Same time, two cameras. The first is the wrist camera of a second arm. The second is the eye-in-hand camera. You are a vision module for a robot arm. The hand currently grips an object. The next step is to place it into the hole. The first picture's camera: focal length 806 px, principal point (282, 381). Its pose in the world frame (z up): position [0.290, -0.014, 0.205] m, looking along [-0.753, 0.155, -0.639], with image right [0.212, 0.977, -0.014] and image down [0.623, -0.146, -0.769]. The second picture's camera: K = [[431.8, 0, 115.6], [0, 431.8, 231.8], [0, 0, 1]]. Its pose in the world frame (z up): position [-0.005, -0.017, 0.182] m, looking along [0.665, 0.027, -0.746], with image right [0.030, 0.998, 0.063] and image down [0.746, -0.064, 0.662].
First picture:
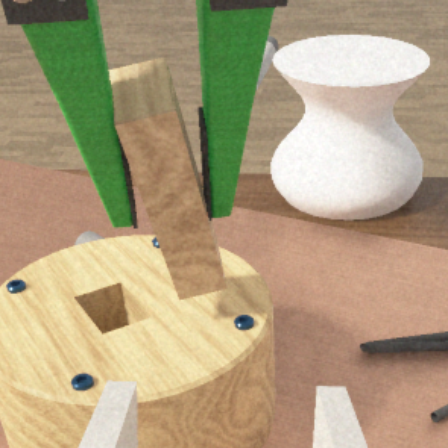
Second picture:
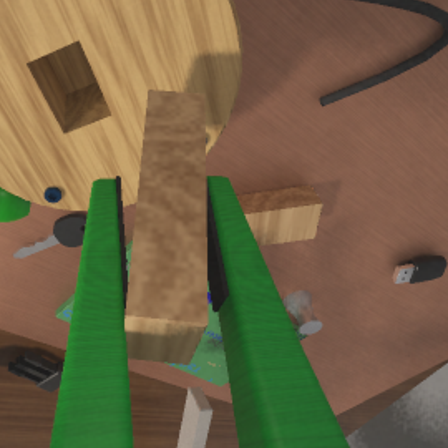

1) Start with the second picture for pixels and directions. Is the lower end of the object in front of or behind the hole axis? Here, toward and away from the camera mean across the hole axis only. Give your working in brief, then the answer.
The second picture: leading end at (171, 123), hole at (71, 90)
The first picture: leading end at (198, 268), hole at (112, 307)
Let g be the gap along the axis, d the offset away from the second picture's camera, and s the offset to the right in the second picture
s ≈ 29.4 mm
In the second picture it looks 7.5 mm out along the axis: 0.4 g + 0.89 d - 0.23 s = 7.5
In the first picture it looks 8.1 mm out along the axis: 0.83 g - 0.55 d + 0.04 s = 8.1
Solving: g = 14.6 mm, d = 9.5 mm
So: behind
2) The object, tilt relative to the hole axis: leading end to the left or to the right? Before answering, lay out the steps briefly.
Leading end at (171, 123)
50 mm back along its center line: (164, 264)
If it were straight, that would be at (208, 232)
The difference has a component of 44.3 px to the left
At about 4.38 px/mm, that's 44.3 / 4.38 = 10.1 mm
Its tail end leans asin(10.1 / 50) = 12° that way, so its leading end points to the right
So: right
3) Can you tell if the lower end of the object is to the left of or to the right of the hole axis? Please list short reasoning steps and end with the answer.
Leading end at (171, 123), hole at (71, 90)
Gap along the axis ≈ 14.5 mm
Pushed straight in, it lands at (164, 102)
Its miss has a component of 90.7 px to the right
Scale that way ≈ 3.08 px/mm
Offset = 90.7 / 3.08 = 29.4 mm
So: right
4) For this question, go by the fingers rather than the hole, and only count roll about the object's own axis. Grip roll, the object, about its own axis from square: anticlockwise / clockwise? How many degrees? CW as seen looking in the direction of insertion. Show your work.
Across its leading end, its midline runs from (147, 121) to (196, 125)
Square in the fingers, that would run from (147, 121) to (196, 126)
So it's rolled about 1° anticlockwise
So: 1 degree anticlockwise
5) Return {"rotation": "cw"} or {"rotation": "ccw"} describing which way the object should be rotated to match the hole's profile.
{"rotation": "ccw"}
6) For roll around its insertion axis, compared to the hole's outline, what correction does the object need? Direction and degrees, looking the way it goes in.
Counterclockwise 22°
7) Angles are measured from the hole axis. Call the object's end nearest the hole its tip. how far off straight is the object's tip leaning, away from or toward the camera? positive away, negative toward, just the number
-13°
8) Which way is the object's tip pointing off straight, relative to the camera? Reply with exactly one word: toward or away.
toward
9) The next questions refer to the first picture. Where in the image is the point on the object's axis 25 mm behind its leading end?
(181, 213)
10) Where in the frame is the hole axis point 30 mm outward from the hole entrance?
(98, 229)
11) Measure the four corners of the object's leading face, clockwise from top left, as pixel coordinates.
(173, 249), (215, 239), (226, 289), (181, 299)
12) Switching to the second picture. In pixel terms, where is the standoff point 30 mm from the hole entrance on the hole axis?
(69, 137)
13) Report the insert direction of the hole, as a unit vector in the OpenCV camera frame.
[-0.06, -0.66, 0.75]
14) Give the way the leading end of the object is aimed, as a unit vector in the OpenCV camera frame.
[0.11, -0.82, 0.56]
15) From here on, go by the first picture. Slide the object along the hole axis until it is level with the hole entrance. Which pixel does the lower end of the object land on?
(202, 304)
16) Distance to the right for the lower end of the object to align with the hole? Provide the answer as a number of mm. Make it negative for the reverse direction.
-30.5
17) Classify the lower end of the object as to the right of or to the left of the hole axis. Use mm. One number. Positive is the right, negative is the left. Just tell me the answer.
+30.5
